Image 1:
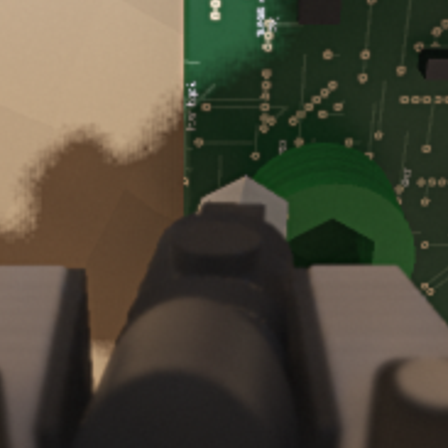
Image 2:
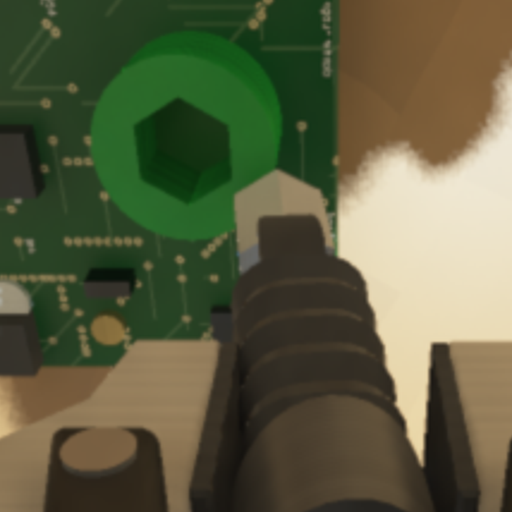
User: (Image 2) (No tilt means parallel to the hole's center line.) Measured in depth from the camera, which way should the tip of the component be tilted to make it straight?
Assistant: Away from the camera
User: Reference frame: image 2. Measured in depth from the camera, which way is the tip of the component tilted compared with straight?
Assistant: Toward the camera
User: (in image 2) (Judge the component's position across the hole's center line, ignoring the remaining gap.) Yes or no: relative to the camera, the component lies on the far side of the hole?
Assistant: Yes
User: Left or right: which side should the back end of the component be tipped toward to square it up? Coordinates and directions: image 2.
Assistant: Left
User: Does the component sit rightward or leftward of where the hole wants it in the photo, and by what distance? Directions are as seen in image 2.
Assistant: Rightward, 12.7 mm
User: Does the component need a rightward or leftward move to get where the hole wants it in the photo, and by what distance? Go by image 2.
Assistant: Leftward, 12.7 mm
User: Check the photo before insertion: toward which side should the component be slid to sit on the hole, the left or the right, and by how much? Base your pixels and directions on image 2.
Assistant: The left, 12.7 mm
